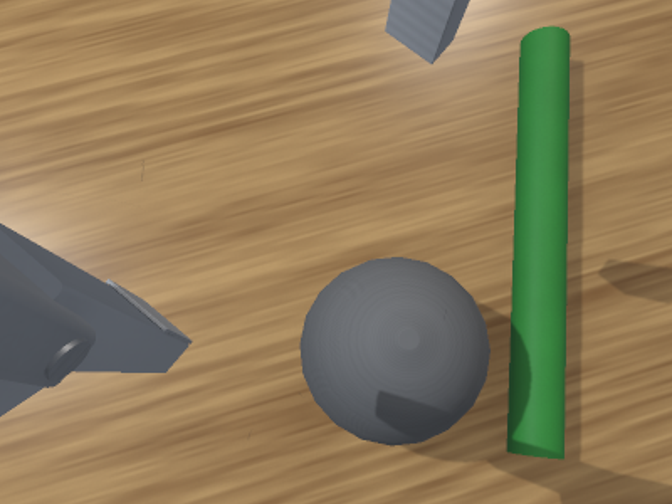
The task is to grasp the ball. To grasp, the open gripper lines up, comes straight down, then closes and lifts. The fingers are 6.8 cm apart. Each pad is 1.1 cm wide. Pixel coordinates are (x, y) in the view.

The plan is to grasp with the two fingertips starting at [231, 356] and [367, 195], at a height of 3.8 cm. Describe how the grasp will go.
The fingers miss it, and close on air.
